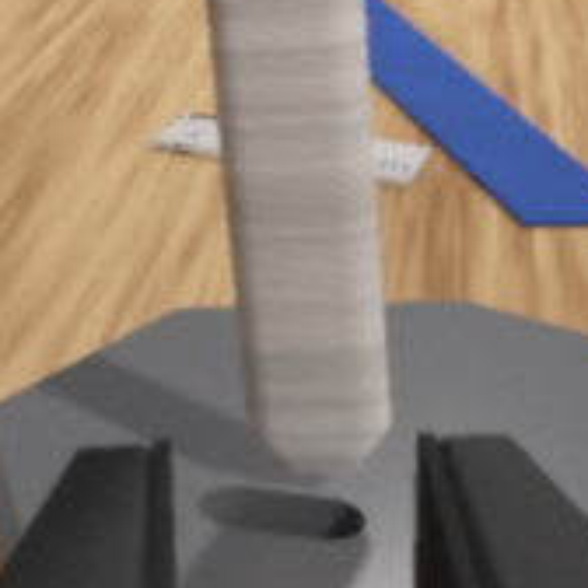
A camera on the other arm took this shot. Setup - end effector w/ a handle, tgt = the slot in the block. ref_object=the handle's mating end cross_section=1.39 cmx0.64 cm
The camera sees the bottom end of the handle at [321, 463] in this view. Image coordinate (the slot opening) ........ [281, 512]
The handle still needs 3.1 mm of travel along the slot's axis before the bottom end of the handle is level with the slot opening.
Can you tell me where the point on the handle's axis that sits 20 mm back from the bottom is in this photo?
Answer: [305, 268]

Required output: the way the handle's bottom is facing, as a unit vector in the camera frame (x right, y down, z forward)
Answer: [0.09, 0.90, 0.42]

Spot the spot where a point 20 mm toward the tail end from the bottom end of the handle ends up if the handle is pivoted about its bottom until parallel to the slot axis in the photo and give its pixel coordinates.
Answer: [340, 270]

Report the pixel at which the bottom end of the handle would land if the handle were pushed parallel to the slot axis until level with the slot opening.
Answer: [318, 491]

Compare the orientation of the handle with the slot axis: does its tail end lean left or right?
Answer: left

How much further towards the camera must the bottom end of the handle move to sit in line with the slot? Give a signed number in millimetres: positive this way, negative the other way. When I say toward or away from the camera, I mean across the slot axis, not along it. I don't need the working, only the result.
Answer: 5.0

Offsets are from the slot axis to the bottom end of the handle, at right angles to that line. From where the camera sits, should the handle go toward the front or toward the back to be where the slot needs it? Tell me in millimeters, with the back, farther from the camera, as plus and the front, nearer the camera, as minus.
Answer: -5.0 mm

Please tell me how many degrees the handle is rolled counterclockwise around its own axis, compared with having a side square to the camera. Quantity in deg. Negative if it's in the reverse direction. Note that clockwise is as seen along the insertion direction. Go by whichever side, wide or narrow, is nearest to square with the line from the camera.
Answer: -9

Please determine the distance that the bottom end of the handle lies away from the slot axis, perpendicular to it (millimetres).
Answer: 6.0
